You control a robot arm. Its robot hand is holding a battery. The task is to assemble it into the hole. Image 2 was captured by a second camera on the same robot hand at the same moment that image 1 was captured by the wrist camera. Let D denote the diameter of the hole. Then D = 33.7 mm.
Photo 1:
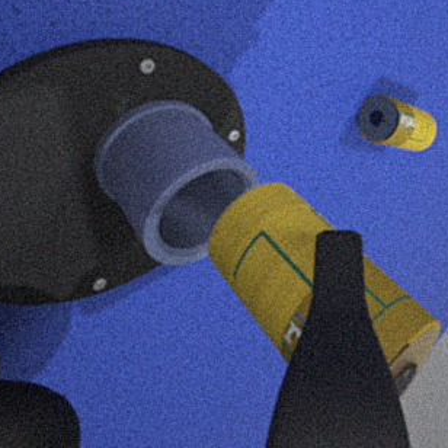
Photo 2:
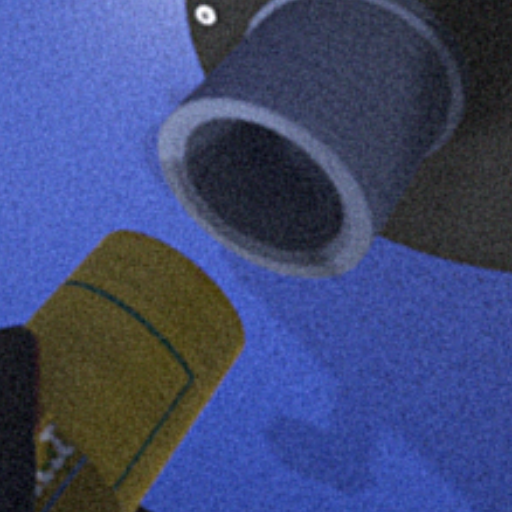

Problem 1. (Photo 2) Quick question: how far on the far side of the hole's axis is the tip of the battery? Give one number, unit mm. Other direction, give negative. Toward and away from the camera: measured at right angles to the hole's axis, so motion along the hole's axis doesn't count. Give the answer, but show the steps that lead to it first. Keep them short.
Photo 2: leading end at (169, 293), hole at (252, 193)
Photo 1: leading end at (254, 225), hole at (207, 213)
Let g be the gap along the axis, d the offset away from photo 2's camera, and s the offset to the right in photo 2
s ≈ -0.5 mm
In photo 2 it looks 25.2 mm out along the axis: 0.79 g + 0.61 d = 25.2
In photo 1 it looks 12.7 mm out along the axis: 0.76 g - 0.46 d - 0.45 s = 12.7
Solving: g = 23.2 mm, d = 11.2 mm
Final answer: 11.2
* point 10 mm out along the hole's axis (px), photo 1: (221, 230)
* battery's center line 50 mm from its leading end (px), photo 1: (364, 345)
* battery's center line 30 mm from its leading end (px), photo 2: (71, 415)
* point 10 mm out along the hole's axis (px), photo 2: (226, 226)
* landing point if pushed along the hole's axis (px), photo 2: (230, 217)
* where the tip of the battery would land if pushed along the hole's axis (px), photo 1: (218, 186)
